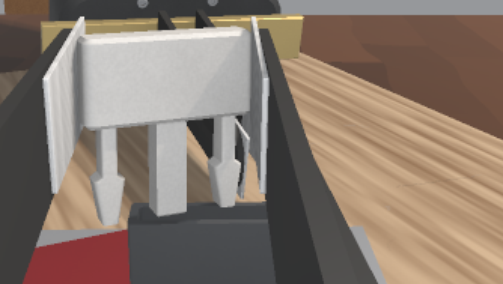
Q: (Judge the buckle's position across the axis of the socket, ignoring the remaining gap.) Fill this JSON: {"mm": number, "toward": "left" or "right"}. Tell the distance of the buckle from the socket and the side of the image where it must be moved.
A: {"mm": 11.4, "toward": "right"}
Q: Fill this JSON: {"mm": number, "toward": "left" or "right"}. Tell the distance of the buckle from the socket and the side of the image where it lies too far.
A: {"mm": 11.4, "toward": "left"}
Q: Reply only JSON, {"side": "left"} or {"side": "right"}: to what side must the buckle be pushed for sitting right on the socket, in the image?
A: {"side": "right"}
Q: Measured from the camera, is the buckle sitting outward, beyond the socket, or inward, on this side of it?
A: Inward
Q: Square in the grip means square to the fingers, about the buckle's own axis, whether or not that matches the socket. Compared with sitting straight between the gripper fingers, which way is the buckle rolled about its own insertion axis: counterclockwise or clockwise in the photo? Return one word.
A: counterclockwise
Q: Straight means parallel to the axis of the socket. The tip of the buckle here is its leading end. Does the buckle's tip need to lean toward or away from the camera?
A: It needs to lean away from the camera.
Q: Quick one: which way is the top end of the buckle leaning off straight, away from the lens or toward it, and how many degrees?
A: Away from the lens, 4°
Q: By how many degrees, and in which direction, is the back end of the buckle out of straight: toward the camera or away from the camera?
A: 4°, away from the camera
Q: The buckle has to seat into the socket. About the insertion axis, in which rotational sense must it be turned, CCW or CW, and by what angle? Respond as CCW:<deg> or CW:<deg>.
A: CW:23
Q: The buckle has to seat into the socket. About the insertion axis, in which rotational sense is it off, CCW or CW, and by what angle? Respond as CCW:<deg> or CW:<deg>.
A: CCW:23
